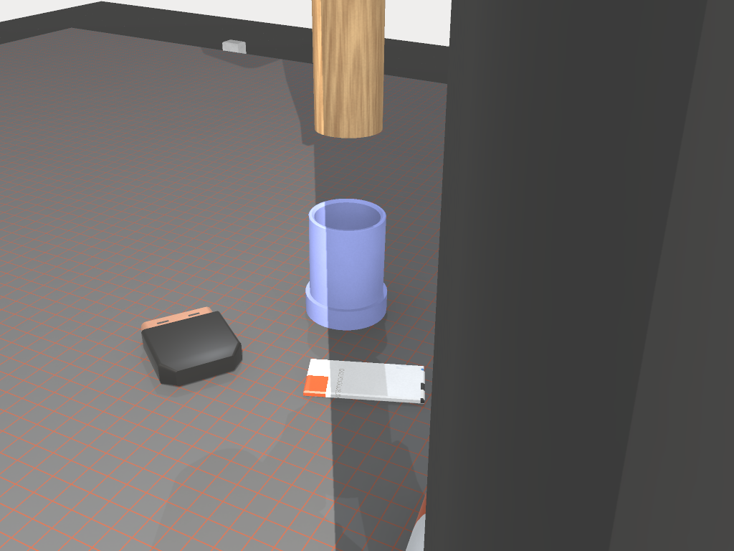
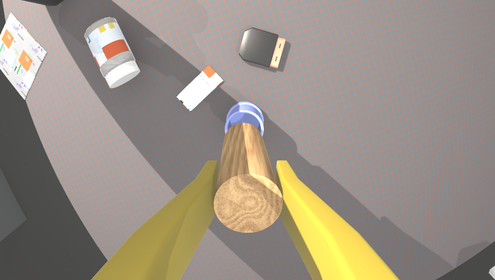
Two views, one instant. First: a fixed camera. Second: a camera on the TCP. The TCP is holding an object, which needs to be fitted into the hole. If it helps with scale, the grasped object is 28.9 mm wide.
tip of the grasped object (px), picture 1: (348, 128)
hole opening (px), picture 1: (347, 214)
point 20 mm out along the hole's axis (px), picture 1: (348, 172)
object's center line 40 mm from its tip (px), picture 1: (348, 30)
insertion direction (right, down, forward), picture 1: [-0.03, 0.87, 0.49]
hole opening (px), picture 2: (244, 129)
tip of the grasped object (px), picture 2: (243, 141)
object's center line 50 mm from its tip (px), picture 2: (245, 167)
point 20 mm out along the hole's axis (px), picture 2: (243, 135)
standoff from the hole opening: 40.1 mm
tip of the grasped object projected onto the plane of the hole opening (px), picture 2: (244, 129)
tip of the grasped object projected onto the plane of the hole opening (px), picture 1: (347, 214)
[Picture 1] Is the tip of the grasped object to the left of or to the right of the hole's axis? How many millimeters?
0.0 mm
